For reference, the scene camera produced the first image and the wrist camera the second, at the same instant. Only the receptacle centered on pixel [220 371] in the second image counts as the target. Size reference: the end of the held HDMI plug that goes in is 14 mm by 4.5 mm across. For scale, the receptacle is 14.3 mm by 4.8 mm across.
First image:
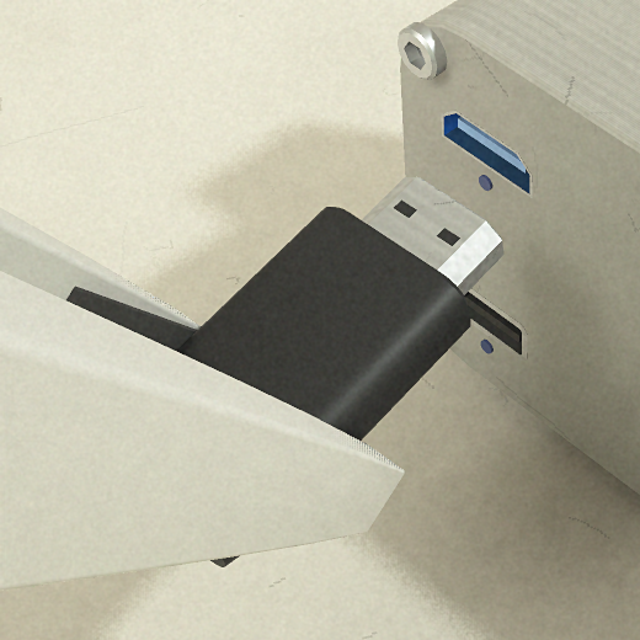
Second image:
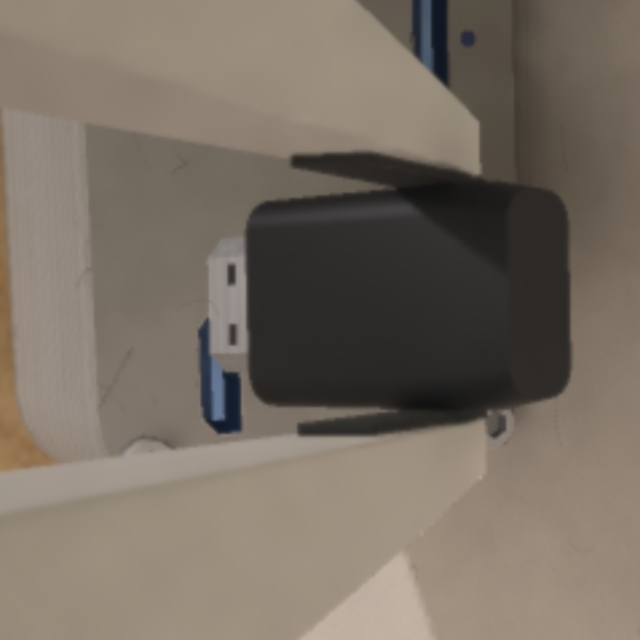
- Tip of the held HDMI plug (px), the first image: [454, 209]
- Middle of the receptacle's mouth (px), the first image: [486, 148]
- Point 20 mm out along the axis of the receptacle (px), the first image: [357, 233]
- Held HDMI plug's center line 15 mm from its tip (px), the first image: [362, 301]
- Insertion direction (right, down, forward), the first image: [0.68, -0.52, 0.52]
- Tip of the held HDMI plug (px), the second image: [225, 305]
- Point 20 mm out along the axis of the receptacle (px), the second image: [302, 390]
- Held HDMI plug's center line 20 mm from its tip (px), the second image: [349, 301]
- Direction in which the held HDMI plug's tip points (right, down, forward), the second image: [-0.76, 0.00, 0.66]
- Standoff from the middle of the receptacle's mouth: 13 mm
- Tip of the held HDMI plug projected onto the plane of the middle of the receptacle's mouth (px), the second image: [173, 297]
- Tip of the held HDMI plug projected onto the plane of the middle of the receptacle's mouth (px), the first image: [541, 151]

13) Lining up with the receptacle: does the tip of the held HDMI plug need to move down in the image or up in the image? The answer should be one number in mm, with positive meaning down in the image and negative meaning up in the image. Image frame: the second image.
7

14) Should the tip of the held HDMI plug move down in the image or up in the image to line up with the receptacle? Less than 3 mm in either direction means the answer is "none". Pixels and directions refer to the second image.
Down

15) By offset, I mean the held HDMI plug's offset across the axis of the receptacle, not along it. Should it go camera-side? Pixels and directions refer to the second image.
No.

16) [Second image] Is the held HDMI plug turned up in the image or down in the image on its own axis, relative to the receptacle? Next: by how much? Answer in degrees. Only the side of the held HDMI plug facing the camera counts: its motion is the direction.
4 degrees up

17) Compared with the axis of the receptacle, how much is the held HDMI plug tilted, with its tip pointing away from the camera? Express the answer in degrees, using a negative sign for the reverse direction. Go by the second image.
-9

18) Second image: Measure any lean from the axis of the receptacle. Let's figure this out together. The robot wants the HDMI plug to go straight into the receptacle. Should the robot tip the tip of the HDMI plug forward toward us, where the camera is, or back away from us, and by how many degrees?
Back away from us, 9 degrees.
